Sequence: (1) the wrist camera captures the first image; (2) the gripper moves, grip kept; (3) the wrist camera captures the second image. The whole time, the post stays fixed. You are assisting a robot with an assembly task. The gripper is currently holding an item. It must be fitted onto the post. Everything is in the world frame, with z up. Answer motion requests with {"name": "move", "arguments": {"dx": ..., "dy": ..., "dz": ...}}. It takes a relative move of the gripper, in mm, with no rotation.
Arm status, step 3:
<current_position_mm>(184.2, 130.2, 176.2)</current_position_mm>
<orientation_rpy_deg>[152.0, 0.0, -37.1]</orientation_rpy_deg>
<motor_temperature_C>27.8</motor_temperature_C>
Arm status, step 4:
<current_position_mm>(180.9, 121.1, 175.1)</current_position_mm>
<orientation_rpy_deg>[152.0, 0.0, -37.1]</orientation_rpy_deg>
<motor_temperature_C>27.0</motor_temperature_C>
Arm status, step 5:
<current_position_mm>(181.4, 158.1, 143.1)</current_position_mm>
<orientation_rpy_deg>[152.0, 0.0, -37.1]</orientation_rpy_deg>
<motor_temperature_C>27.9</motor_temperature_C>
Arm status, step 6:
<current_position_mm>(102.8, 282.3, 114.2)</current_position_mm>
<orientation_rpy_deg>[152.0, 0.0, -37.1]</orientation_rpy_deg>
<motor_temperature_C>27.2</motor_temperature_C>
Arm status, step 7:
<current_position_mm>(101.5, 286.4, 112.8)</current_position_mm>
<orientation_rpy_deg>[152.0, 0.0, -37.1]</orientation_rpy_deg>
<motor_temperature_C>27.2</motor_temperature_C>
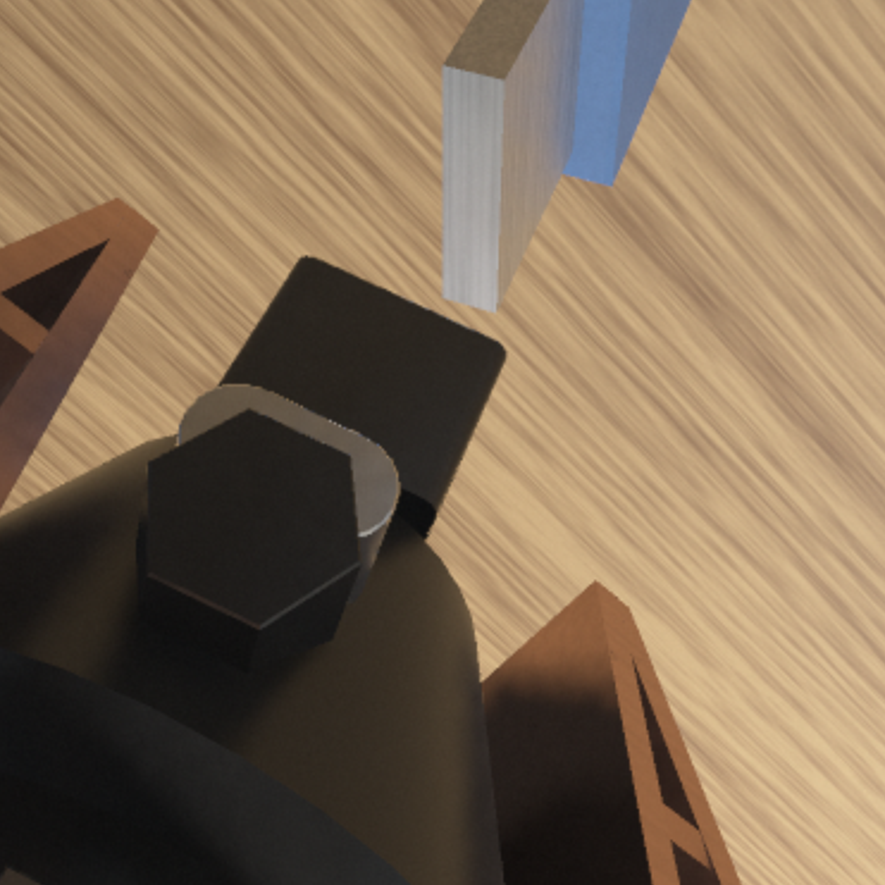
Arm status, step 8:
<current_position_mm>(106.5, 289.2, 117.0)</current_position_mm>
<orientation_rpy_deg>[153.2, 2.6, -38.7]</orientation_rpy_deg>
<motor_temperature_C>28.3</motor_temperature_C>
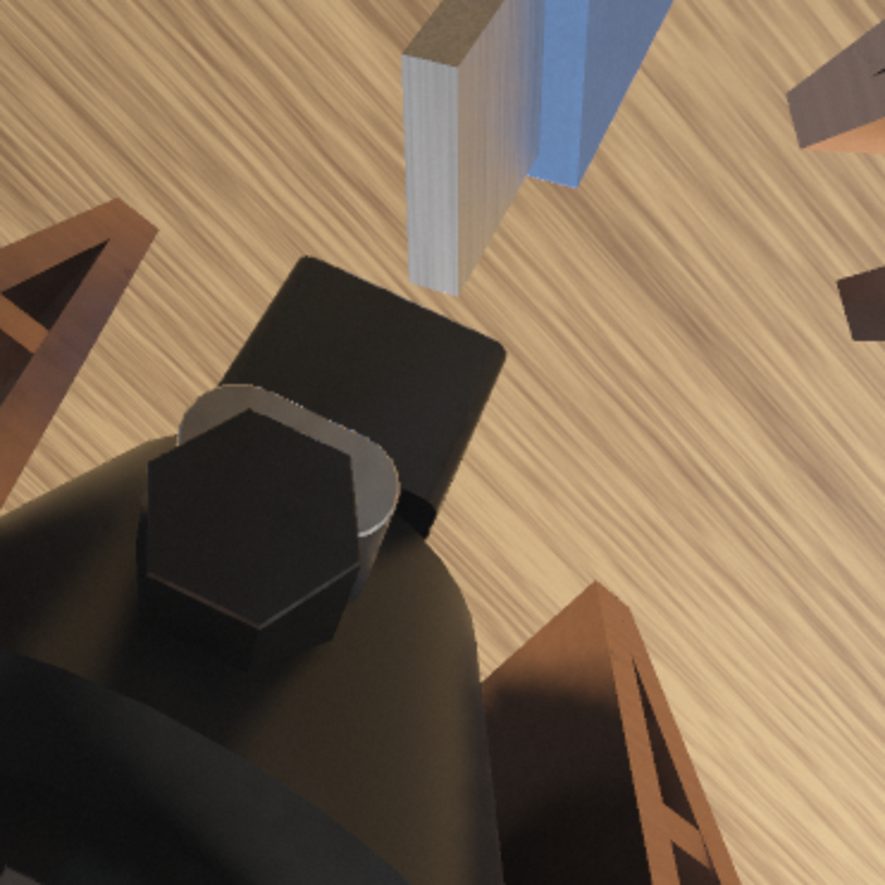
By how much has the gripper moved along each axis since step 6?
(3.7, 6.9, 2.8)
